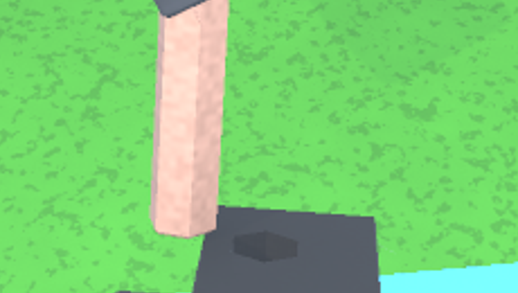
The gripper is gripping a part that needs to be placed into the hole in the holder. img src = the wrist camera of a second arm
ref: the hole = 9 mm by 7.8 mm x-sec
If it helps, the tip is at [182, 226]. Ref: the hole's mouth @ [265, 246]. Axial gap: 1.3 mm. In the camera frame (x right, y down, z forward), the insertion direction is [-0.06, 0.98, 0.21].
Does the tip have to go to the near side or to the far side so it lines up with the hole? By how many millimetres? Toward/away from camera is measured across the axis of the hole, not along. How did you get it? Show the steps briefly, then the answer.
Tip at [182, 226], hole at [265, 246]
Gap along the axis ≈ 1.3 mm
Pushed straight in, it lands at [181, 236]
Its miss has a component of 5.4 px to the far side
Scale that way ≈ 3.46 px/mm
Offset = 5.4 / 3.46 = 1.6 mm
Final answer: near side, 1.6 mm

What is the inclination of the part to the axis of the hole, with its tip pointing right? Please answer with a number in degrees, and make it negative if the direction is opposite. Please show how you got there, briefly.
Tip at [182, 226]
20 mm back along its center line: [190, 67]
If it were straight, that would be at [190, 67]
The difference has a component of 0.0 px left
At about 8.49 px/mm, that's 0.0 / 8.49 = 0.0 mm
Its tail end leans asin(0.0 / 20) = 0° that way
Final answer: 0

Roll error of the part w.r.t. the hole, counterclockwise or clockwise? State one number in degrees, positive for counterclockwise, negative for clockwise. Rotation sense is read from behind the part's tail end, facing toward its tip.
+16
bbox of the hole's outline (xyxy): [231, 231, 297, 261]
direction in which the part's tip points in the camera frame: [-0.06, 0.98, 0.21]
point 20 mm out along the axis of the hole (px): [275, 87]
